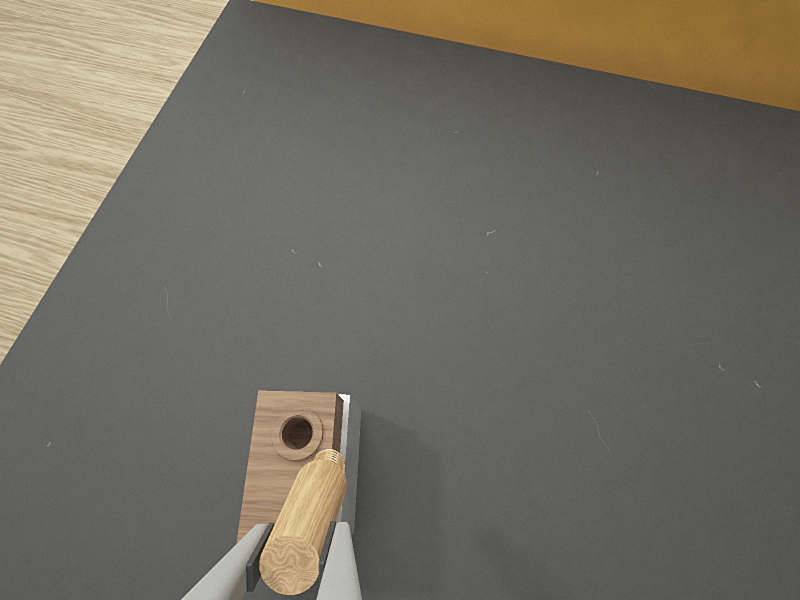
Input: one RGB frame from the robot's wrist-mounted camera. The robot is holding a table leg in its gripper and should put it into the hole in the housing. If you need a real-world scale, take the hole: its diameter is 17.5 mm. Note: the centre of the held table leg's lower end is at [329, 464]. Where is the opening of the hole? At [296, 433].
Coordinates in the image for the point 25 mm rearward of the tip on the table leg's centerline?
[320, 488]
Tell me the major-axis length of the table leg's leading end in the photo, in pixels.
30 px
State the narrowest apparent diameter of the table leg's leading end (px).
30 px
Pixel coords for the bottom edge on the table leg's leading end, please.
[329, 479]
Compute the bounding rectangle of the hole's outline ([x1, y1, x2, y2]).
[281, 417, 312, 449]
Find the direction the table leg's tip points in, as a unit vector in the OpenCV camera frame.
[-0.01, -0.02, 1.00]
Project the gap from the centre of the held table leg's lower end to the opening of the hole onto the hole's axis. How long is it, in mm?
Hard to tell when looking along the axis: roughly 24 to 51 mm. A look from the side would help.
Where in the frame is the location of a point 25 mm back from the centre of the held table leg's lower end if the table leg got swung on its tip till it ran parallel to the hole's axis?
[319, 464]
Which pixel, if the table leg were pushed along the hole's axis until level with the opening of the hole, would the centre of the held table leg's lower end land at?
[338, 464]
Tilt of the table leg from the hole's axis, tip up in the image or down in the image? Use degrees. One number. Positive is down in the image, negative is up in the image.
-21.8
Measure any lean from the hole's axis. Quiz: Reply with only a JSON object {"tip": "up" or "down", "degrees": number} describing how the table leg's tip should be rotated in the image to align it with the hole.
{"tip": "down", "degrees": 21.8}
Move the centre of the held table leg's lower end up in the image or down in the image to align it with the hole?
Up
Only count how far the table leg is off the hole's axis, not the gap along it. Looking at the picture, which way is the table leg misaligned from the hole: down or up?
Down
